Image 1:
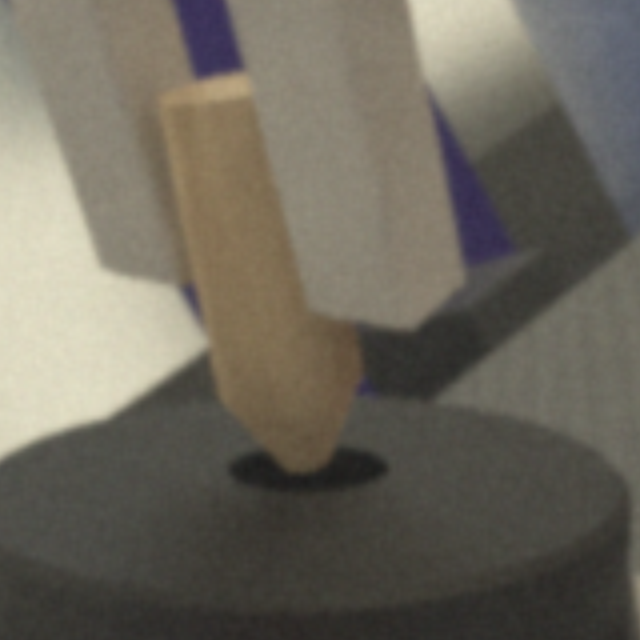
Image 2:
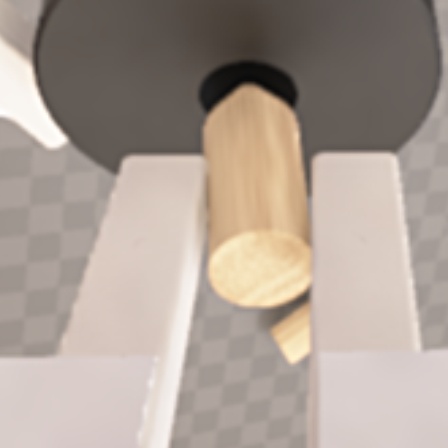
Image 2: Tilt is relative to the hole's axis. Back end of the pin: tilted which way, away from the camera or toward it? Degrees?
Toward the camera, 9.8°

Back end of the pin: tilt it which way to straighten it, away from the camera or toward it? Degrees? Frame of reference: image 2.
Away from the camera, 9.8°

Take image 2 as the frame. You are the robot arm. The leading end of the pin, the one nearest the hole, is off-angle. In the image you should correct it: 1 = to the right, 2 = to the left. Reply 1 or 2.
1
